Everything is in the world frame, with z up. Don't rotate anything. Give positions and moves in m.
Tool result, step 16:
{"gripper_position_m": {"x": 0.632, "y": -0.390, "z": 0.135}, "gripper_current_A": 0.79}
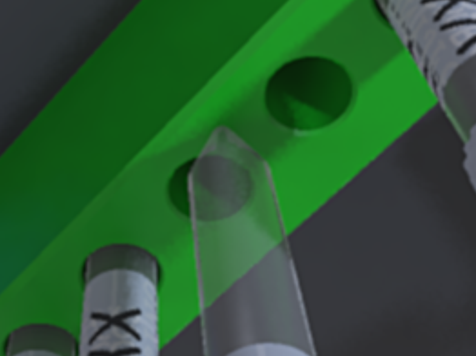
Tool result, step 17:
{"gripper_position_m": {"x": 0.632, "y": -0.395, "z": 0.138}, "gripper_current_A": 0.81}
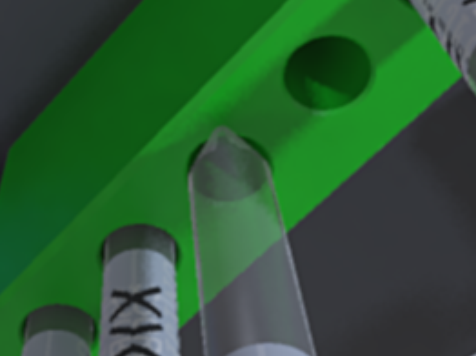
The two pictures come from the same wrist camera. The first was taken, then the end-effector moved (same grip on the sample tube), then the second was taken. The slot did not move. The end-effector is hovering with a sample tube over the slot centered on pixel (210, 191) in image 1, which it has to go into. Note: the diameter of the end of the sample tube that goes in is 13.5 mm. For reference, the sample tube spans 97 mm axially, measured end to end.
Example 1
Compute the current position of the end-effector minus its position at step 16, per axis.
{"x": 0.000, "y": -0.005, "z": 0.003}

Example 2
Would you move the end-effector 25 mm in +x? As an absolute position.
{"x": 0.657, "y": -0.395, "z": 0.138}
